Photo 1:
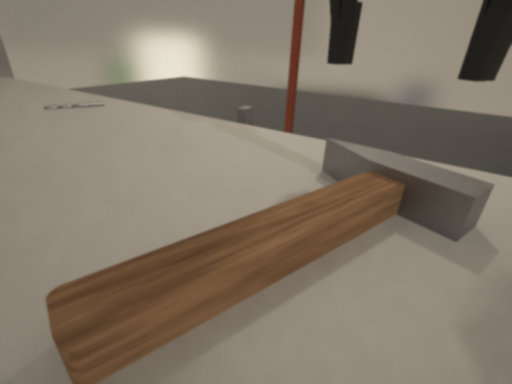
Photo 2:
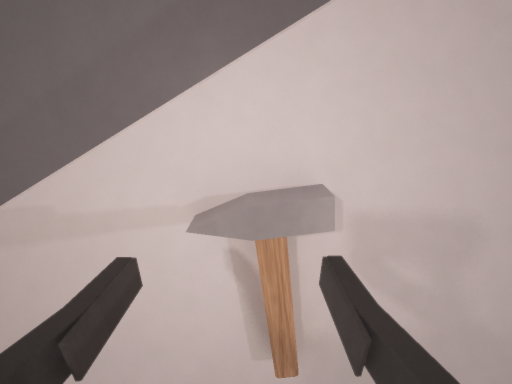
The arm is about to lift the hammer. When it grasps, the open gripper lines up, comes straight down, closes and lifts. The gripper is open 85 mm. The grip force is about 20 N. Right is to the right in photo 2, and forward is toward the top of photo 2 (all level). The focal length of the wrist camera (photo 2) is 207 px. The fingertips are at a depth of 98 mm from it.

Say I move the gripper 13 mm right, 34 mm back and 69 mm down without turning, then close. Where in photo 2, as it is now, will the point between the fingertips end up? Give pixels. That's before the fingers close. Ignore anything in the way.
[255, 246]

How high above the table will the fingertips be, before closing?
11 mm

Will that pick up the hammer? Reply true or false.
true

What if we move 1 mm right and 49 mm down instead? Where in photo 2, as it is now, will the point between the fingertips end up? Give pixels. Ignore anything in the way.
[238, 221]

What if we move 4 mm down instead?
[231, 264]

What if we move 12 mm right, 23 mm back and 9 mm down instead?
[256, 293]

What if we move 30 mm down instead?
[235, 236]

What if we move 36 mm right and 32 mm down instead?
[293, 234]

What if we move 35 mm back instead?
[233, 324]

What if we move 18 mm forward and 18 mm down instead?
[232, 219]
